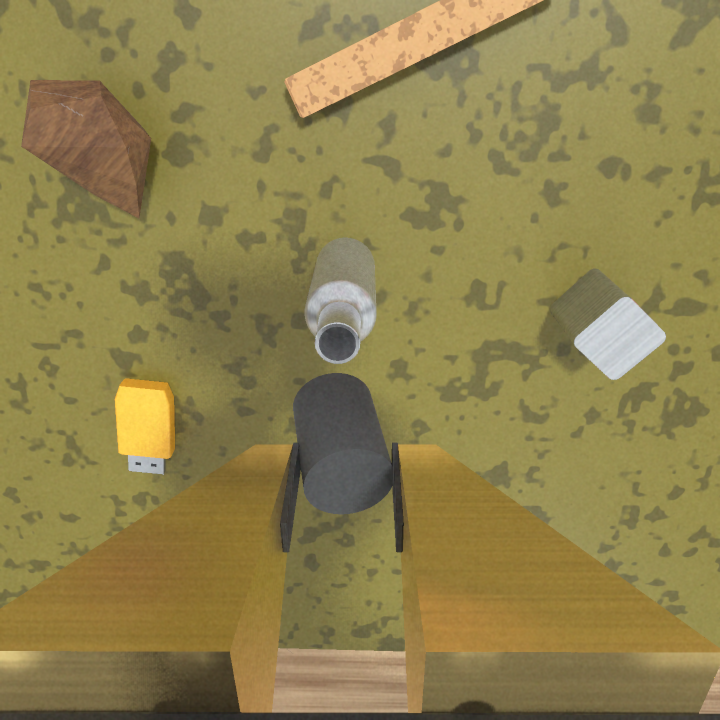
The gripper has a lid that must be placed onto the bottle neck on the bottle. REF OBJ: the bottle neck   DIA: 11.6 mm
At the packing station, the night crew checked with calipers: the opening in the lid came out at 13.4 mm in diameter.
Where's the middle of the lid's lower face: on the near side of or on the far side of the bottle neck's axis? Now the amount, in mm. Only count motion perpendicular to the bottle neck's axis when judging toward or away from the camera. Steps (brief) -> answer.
Leading end at [332, 404], bottle neck at [337, 344]
Gap along the axis ≈ 25.3 mm
Pushed straight on, it lands at [337, 354]
Its miss has a component of 10.8 px to the far side
Scale that way ≈ 3.55 px/mm
Offset = 10.8 / 3.55 = 3.0 mm
Final answer: far side, 3.0 mm
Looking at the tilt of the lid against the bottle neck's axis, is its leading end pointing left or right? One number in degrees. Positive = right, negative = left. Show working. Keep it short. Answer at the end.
Leading end at [332, 404]
20 mm back along its center line: [346, 469]
If it were straight, that would be at [327, 456]
The difference has a component of 20.7 px right
At about 5.21 px/mm, that's 20.7 / 5.21 = 4.0 mm
Its rear end leans asin(4.0 / 20) = 12° that way, so its leading end points left
Final answer: -12
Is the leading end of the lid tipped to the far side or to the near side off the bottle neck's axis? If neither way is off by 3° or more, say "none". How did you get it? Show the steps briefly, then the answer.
Leading end at [332, 404]
20 mm back along its center line: [346, 469]
If it were straight, that would be at [327, 456]
The difference has a component of 12.8 px to the far side
At about 4.31 px/mm, that's 12.8 / 4.31 = 3.0 mm
Its rear end leans asin(3.0 / 20) = 9° that way, so its leading end points to the near side
Final answer: near side
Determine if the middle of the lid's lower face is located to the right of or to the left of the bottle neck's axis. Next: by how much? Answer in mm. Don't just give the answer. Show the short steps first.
Leading end at [332, 404], bottle neck at [337, 344]
Gap along the axis ≈ 25.3 mm
Pushed straight on, it lands at [337, 354]
Its miss has a component of 1.2 px right
Scale that way ≈ 3.92 px/mm
Offset = 1.2 / 3.92 = 0.3 mm
Final answer: right, 0.3 mm
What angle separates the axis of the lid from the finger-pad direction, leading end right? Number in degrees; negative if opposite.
-10
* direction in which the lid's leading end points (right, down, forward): [-0.17, -0.57, 0.80]
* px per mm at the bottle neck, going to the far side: 3.6
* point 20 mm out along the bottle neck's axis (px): [333, 380]
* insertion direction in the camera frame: [0.01, -0.43, 0.90]
